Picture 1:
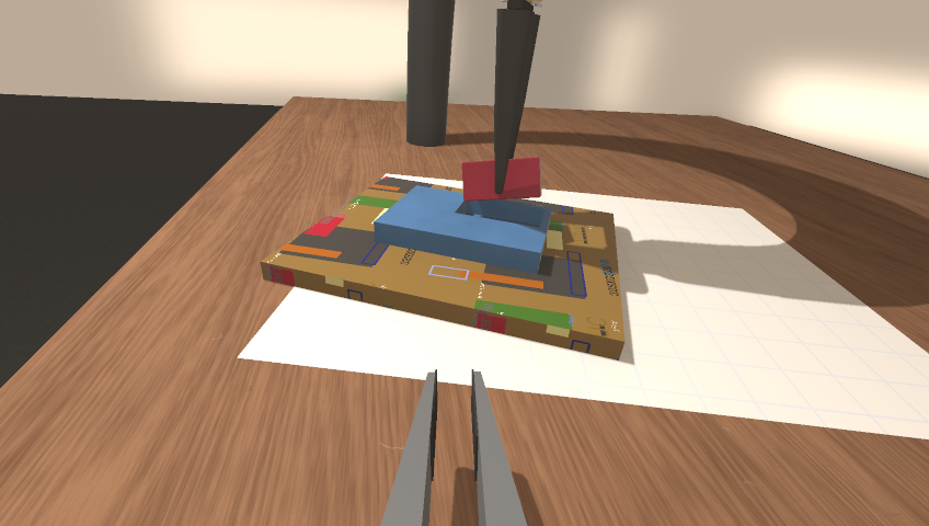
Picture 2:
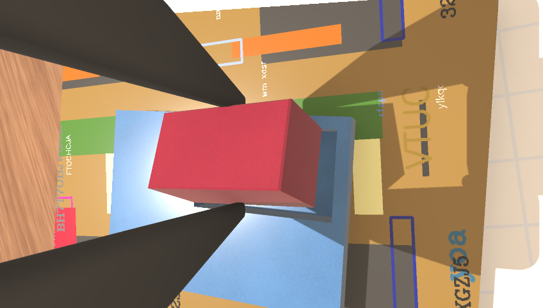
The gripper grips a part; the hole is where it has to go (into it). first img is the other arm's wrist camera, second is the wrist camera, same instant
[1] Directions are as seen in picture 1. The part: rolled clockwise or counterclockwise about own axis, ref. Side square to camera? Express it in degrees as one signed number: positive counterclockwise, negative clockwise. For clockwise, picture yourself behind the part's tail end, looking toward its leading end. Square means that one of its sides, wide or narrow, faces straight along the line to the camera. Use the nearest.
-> -7

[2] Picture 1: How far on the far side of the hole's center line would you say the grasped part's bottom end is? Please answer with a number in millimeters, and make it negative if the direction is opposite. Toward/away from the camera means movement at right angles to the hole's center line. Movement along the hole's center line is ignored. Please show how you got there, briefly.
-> Picture 1: leading end at (503, 198), hole at (501, 210)
Picture 2: leading end at (254, 168), hole at (261, 170)
Let g be the gap along the axis, d the offset away from picture 1's camera, and s the offset to the right in picture 1
s ≈ 0.9 mm
In picture 1 it looks 9.5 mm out along the axis: 0.93 g + 0.37 d = 9.5
In picture 2 it looks -1.2 mm across the axis (down is positive): -1.0 d + 0.02 s = -1.2
Solving: g = 9.7 mm, d = 1.2 mm
=> 1.2

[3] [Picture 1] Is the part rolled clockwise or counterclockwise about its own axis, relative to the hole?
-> counterclockwise

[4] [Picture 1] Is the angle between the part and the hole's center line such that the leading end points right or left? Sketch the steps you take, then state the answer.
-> Leading end at (503, 198)
10 mm back along its center line: (503, 185)
If it were straight, that would be at (505, 186)
The difference has a component of 2.2 px left
At about 1.31 px/mm, that's 2.2 / 1.31 = 1.7 mm
Its tail end leans asin(1.7 / 10) = 10° that way, so its leading end points right
=> right

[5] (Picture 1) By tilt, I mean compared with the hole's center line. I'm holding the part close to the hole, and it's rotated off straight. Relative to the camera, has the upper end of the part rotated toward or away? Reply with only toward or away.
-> away

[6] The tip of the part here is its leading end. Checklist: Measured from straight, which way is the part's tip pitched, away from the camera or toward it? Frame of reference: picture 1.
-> The tip is pitched 18° toward the camera.

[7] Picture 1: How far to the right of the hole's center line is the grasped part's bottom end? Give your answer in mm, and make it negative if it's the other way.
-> 0.9

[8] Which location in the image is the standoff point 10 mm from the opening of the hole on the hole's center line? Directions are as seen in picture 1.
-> (502, 198)

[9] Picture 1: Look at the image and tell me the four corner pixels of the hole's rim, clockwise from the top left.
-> (467, 196), (544, 209), (539, 227), (454, 212)

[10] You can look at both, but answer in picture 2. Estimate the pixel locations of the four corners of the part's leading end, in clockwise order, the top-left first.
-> (208, 138), (320, 130), (313, 206), (196, 201)

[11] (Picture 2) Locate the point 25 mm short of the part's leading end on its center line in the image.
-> (219, 149)

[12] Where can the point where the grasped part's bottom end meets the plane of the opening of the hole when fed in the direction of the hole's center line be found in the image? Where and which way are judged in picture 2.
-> (262, 167)

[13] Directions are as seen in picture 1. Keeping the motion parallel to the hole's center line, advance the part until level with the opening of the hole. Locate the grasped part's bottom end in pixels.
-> (502, 210)

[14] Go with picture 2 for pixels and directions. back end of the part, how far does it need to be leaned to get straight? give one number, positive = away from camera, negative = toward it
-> -10°
